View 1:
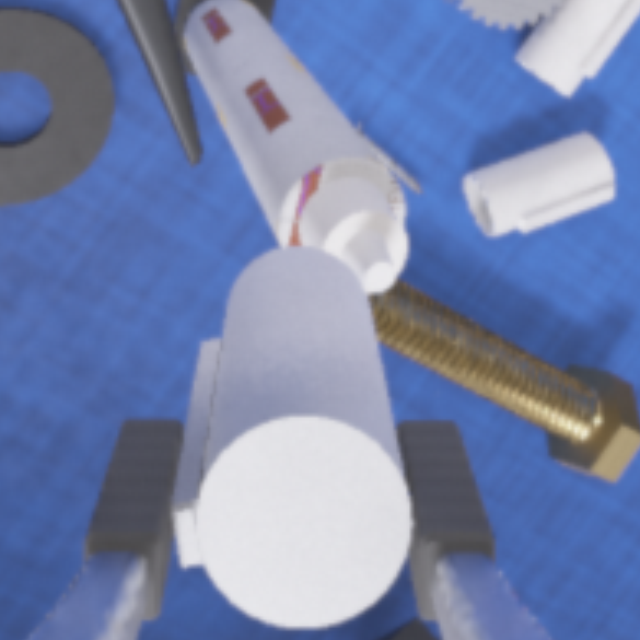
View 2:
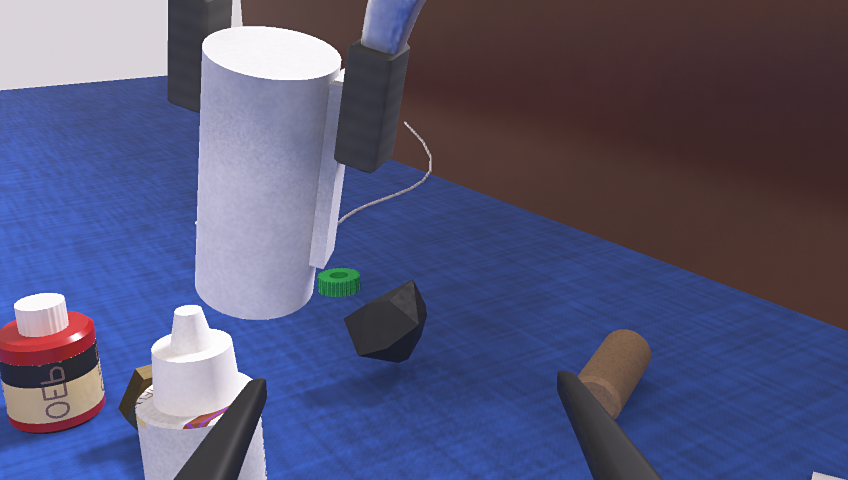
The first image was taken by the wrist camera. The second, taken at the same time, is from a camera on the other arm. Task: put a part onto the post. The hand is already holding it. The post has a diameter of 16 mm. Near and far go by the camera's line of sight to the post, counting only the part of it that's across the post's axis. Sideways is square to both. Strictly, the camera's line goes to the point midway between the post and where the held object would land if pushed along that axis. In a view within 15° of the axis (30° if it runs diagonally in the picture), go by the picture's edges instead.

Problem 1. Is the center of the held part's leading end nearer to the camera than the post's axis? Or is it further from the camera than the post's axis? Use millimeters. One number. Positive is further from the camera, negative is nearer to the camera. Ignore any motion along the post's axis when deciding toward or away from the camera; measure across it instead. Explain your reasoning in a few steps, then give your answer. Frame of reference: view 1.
View 1: leading end at (298, 315), post at (380, 277)
View 2: leading end at (254, 284), post at (188, 310)
Let g be the gap along the axis, d the offset away from view 1's camera, and s the offset to the right in view 1
s ≈ -13.0 mm
In view 1 it looks -2.1 mm out along the axis: 0.61 g + 0.79 d + 0.06 s = -2.1
In view 2 it looks 3.0 mm out along the axis: 0.93 g + 0.37 d + 0.07 s = 3.0
Solving: g = 7.0 mm, d = -7.1 mm
Answer: -7.1

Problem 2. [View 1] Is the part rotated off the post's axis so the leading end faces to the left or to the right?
Right

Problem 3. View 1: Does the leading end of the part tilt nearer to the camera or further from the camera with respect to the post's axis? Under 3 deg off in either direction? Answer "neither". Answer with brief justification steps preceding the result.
Leading end at (298, 315)
30 mm back along its center line: (301, 442)
If it were straight, that would be at (372, 478)
The difference has a component of 57.9 px nearer to the camera
At about 7.42 px/mm, that's 57.9 / 7.42 = 7.8 mm
Its tail end leans asin(7.8 / 30) = 15° that way, so its leading end points further from the camera
Answer: Further

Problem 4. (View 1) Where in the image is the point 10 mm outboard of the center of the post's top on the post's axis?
(405, 315)

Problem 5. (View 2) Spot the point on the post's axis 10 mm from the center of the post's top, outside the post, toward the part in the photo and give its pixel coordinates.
(182, 258)

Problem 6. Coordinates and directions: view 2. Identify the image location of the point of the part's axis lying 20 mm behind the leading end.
(262, 184)

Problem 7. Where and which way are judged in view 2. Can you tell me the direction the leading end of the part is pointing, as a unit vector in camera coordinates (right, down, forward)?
[-0.17, 0.83, 0.53]

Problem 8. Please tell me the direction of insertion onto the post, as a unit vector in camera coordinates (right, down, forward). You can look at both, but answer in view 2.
[0.02, 0.95, 0.32]

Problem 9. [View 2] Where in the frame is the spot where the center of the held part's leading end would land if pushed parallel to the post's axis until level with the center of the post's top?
(258, 321)

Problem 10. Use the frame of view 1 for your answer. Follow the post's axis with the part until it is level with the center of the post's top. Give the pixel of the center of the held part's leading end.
(285, 287)

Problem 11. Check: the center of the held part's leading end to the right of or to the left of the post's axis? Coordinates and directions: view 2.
Right

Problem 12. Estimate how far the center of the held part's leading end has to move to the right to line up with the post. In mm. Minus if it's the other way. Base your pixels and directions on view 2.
-11.9
